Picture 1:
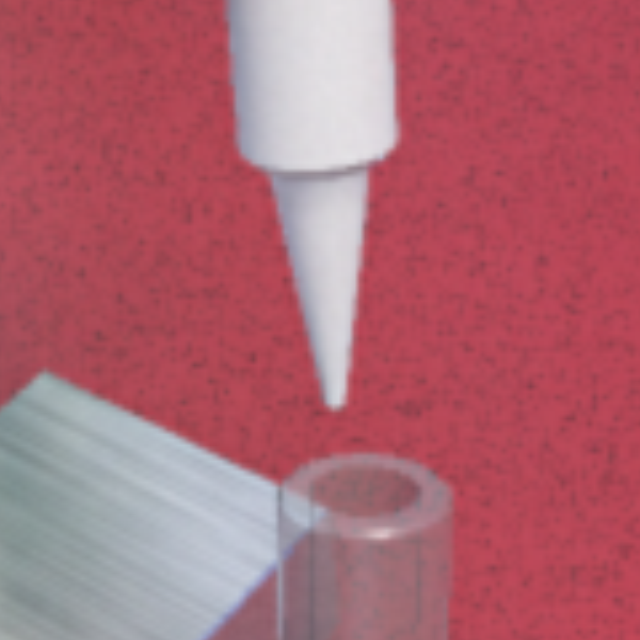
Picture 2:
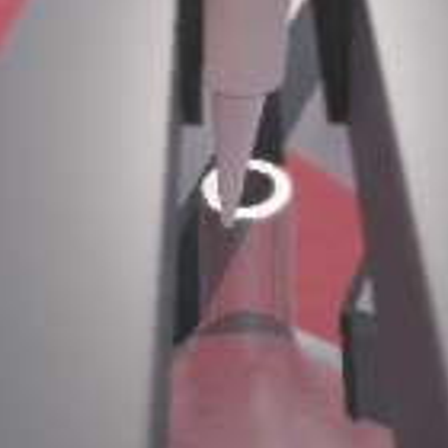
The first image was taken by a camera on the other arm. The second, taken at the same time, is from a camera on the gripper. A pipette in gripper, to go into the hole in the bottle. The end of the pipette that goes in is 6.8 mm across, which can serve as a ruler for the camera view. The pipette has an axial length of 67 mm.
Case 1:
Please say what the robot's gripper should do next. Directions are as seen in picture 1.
Tilt the pipette's back end 3.4 degrees right and 2.6 degrees to the far side, pivoting on its leading end. Move the pipette 2.0 mm right and 9.0 mm to the near side. Then push it straight in.
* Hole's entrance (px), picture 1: (364, 490)
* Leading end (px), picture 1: (334, 402)
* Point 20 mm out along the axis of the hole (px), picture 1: (367, 197)
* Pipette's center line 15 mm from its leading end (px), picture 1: (321, 198)
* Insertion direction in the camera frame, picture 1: [0.01, 0.90, 0.43]
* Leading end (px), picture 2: (227, 223)
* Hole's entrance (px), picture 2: (246, 187)
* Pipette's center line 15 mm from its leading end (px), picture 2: (236, 102)
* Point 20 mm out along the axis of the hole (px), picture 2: (246, 35)
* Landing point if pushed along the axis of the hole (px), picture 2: (227, 240)
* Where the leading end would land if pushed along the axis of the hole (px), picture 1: (334, 429)

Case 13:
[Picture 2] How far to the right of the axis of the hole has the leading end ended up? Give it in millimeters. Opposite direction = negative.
-2.3

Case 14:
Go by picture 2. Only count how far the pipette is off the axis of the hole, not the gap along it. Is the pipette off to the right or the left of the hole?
It's off to the left.
